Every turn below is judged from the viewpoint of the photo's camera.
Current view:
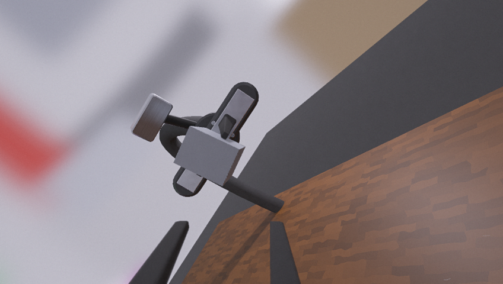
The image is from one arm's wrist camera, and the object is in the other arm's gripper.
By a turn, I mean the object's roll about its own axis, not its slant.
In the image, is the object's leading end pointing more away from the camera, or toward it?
toward

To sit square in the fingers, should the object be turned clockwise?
yes

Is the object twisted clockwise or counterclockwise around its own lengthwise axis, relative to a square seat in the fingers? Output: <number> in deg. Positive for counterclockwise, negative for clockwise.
+9
